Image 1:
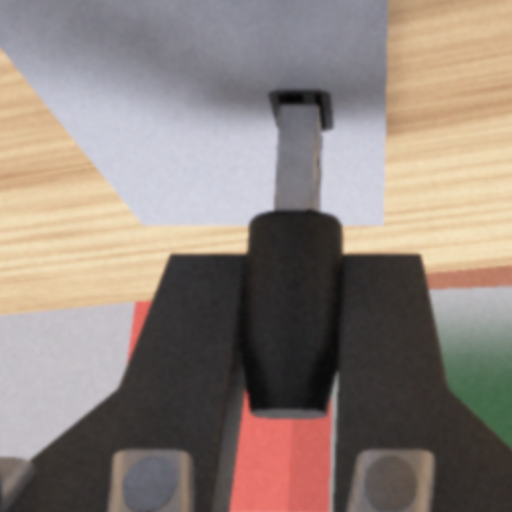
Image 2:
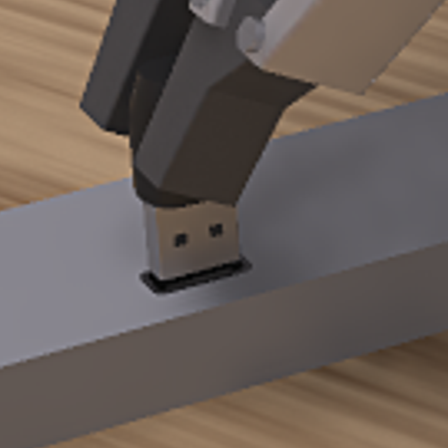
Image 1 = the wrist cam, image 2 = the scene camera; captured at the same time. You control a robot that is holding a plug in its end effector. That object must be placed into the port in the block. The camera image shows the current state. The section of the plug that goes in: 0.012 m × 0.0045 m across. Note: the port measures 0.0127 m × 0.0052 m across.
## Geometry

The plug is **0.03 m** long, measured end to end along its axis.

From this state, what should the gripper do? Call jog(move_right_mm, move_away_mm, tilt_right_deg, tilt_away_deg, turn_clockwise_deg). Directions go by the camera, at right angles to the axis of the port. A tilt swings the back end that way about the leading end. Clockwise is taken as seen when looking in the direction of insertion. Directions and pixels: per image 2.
jog(0.1, 0.0, 0, 0, 0)
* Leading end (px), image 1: (302, 121)
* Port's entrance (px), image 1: (302, 111)
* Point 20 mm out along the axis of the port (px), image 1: (294, 291)
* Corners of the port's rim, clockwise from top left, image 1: (276, 92), (321, 92), (326, 128), (284, 128)
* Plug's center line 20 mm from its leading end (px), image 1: (293, 302)
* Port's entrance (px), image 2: (196, 271)
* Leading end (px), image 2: (194, 264)
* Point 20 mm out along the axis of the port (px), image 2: (185, 142)
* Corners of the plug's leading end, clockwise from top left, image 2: (147, 268), (228, 246), (241, 260), (160, 282)
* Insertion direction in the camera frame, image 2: [0.05, 0.91, 0.41]
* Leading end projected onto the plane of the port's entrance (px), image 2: (195, 272)
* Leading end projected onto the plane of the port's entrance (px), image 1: (302, 111)
